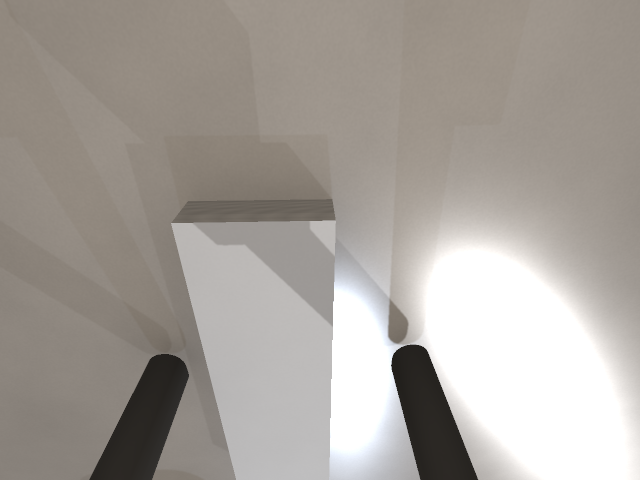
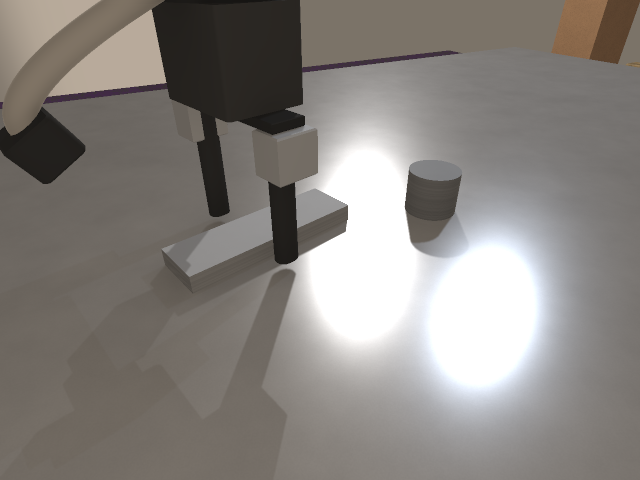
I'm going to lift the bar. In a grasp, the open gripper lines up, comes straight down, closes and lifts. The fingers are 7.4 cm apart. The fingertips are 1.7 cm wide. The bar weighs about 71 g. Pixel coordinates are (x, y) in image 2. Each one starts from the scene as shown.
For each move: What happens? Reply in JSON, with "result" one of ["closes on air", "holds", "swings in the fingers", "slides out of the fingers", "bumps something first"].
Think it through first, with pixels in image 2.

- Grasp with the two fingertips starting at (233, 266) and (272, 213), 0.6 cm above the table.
Way in: a finger hits the bar at (217, 259).
Answer: {"result": "bumps something first"}

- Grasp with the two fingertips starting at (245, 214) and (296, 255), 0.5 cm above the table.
Way in: clear.
The fingers overlap it by 0.8 cm from their tips.
Width at the pads: 4.1 cm
Once gripped, the pads press on it about 5° from head-on.
Weight: about 71 g
Center of mass: (263, 233), 0.4 cm horizontally from the middle of where it's gripped
The pads can hold that.
Answer: {"result": "holds"}

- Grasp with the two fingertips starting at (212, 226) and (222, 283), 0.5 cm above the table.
Way in: clear.
The fingers overlap it by 0.8 cm from their tips.
They meet a corner or a slope.
That's too steep for friction to hold.
Answer: {"result": "slides out of the fingers"}

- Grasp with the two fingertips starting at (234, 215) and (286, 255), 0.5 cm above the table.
Way in: clear.
The fingers overlap it by 0.9 cm from their tips.
Width at the pads: 4.1 cm
Once gripped, the pads press on it head-on.
Weight: about 71 g
Center of mass: (263, 233), 0.2 cm horizontally from the middle of where it's gripped
The pads can hold that.
Answer: {"result": "holds"}

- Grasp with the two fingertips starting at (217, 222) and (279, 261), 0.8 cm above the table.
Way in: clear.
The fingers overlap it by 0.5 cm from their tips.
Width at the pads: 4.1 cm
Once gripped, the pads press on it head-on.
Weight: about 71 g
Center of mass: (263, 233), 1.6 cm horizontally from the middle of where it's gripped
The pads can hold that.
Answer: {"result": "holds"}

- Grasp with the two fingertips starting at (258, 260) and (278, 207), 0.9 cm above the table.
Way in: a finger hits the bar at (288, 200).
Answer: {"result": "bumps something first"}

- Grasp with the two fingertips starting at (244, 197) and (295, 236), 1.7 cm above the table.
Way in: clear.
Between the pads: nothing. They close 0.3 cm short of it.
Answer: {"result": "closes on air"}
